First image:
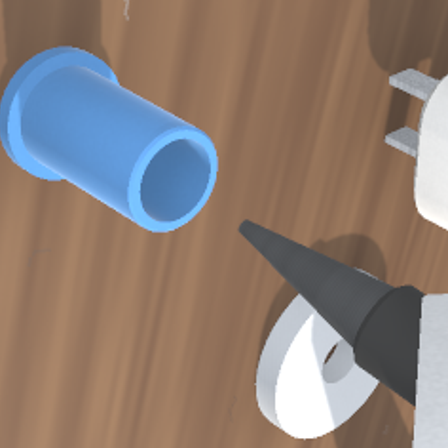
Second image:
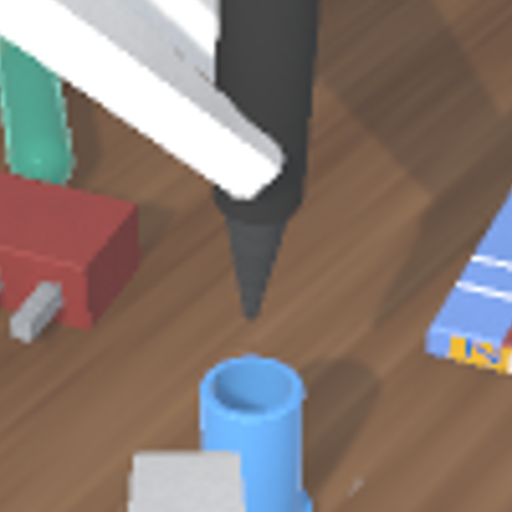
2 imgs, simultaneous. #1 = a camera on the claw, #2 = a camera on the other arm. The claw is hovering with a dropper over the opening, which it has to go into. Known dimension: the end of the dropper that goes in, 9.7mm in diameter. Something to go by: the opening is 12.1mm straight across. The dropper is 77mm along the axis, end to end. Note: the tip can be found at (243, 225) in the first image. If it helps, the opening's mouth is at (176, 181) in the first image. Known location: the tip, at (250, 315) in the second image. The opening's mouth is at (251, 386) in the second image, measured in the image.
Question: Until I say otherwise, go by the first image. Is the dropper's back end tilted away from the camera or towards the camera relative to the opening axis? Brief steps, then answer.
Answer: If it were straight, the dropper would be seen about 51° from end-on
It's seen about 63° from end-on
Its back end leans 63 - 51 = 12° away from the camera, so its tip points towards the camera
Answer: Away

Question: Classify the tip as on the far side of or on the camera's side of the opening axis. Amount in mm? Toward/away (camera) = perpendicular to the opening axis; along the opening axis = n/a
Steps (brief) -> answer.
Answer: The first image: tip at (243, 225), opening at (176, 181)
The second image: tip at (250, 315), opening at (251, 386)
Let g be the gap along the axis, d the offset away from the first image's camera, and s the offset downward in the first image
s ≈ 0.6 mm
In the first image it looks 10.2 mm out along the axis: 0.73 g + 0.68 d = 10.2
In the second image it looks 9.9 mm out along the axis: 0.79 g - 0.53 d - 0.3 s = 9.9
Solving: g = 13.3 mm, d = 0.8 mm
Answer: Far side, 0.8 mm

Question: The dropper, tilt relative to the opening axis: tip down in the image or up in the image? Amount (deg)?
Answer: Up, 4°

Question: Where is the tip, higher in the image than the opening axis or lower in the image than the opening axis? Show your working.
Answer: Tip at (243, 225), opening at (176, 181)
Gap along the axis ≈ 13.2 mm
Pushed straight in, it lands at (177, 186)
Its miss has a component of 4.5 px down in the image
Scale that way ≈ 7.36 px/mm
Offset = 4.5 / 7.36 = 0.6 mm
Answer: Lower
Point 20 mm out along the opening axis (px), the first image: (279, 241)
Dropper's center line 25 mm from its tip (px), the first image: (391, 330)
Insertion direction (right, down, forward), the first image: [-0.77, -0.45, 0.45]
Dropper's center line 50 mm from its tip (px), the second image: (267, 29)
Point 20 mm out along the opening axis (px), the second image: (252, 271)
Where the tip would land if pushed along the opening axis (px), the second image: (250, 390)
